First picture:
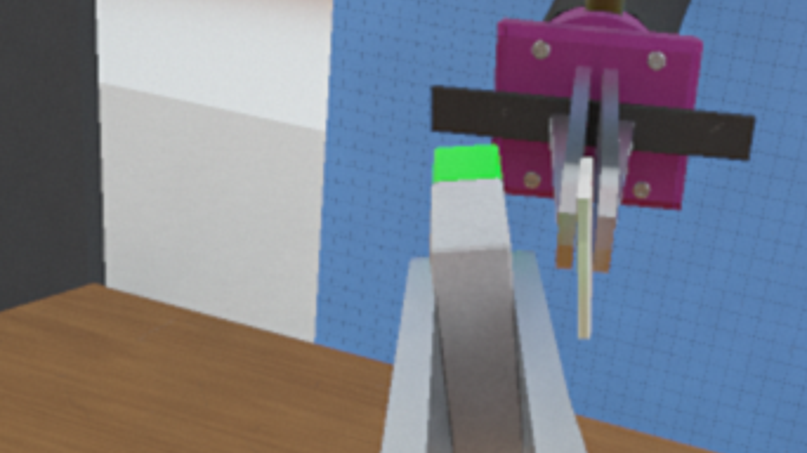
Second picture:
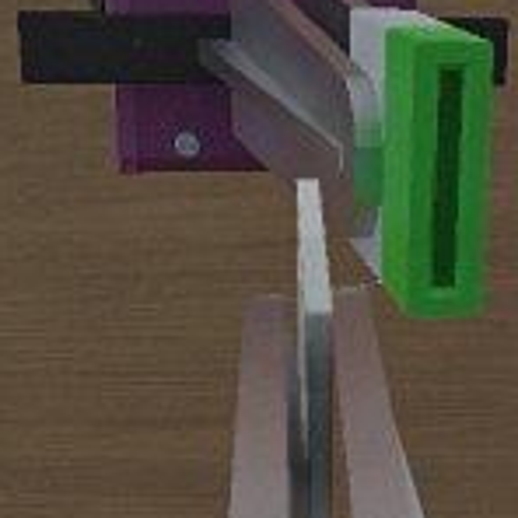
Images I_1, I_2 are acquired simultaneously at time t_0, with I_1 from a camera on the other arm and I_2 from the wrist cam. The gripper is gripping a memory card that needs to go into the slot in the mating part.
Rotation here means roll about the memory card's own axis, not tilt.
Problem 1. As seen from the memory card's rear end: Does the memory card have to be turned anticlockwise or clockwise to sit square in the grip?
anticlockwise
